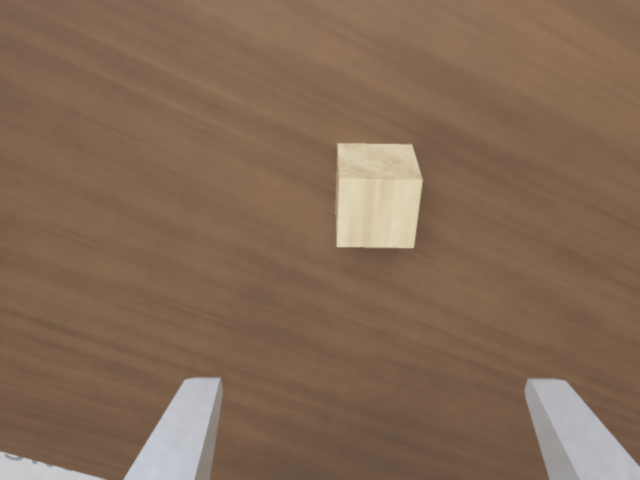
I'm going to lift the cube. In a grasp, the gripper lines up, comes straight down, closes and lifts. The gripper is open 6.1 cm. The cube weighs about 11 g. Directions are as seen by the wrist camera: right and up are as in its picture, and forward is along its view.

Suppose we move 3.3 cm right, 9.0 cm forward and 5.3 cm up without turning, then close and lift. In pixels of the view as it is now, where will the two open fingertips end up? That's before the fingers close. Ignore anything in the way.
[356, 174] and [526, 174]

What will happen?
A finger hits the cube on the way in.
